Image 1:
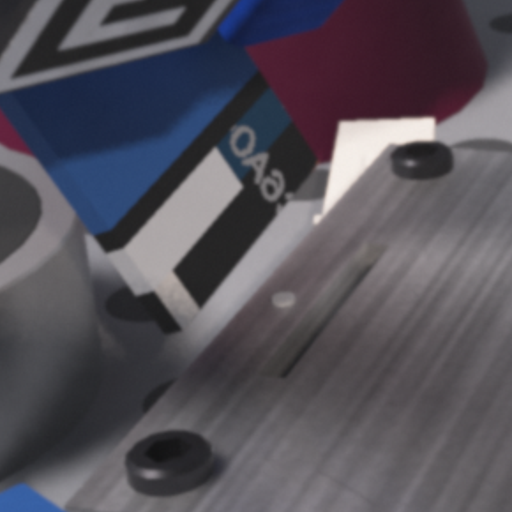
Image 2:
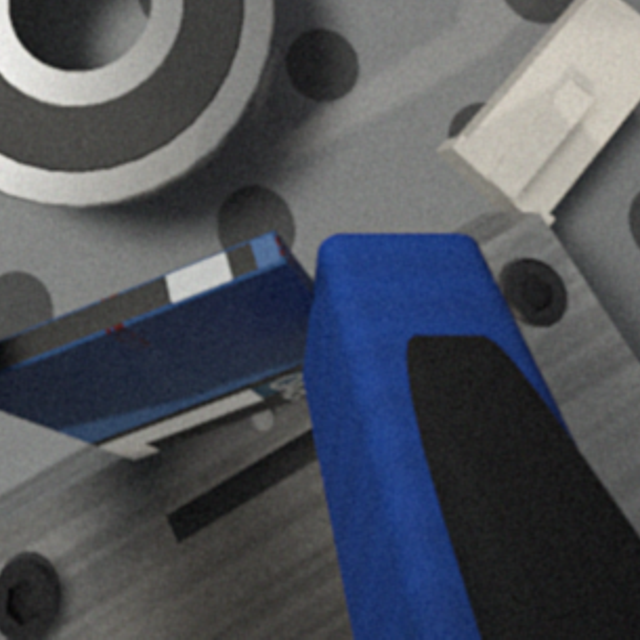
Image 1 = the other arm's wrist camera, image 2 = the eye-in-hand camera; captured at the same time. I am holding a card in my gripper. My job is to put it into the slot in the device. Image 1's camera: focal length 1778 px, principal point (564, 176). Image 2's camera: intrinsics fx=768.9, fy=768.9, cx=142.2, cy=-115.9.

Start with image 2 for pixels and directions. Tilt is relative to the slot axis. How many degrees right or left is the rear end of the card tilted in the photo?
18° left.

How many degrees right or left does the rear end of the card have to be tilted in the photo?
18° right.

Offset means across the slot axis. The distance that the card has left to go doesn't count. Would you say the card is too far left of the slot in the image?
Yes

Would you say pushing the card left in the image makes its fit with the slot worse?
Yes

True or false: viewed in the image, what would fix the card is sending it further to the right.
True

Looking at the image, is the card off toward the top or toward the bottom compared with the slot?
It's off toward the top of the image.

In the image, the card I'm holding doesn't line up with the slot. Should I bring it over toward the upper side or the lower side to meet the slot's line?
lower

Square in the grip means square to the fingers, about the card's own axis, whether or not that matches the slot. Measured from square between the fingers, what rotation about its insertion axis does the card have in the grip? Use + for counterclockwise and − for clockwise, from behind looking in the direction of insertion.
13°

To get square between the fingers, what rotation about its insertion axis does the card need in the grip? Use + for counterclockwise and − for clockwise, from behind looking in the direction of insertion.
-13°

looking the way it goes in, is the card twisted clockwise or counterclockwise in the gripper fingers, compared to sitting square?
counterclockwise

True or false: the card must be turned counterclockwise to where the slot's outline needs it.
True

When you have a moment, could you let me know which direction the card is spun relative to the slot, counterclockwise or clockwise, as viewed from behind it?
Clockwise

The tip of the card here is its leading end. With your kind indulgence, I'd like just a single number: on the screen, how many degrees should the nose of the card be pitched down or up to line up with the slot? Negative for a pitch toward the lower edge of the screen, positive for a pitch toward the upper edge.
+19°

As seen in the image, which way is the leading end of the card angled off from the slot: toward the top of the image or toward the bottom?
bottom

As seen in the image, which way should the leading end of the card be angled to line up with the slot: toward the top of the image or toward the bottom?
top
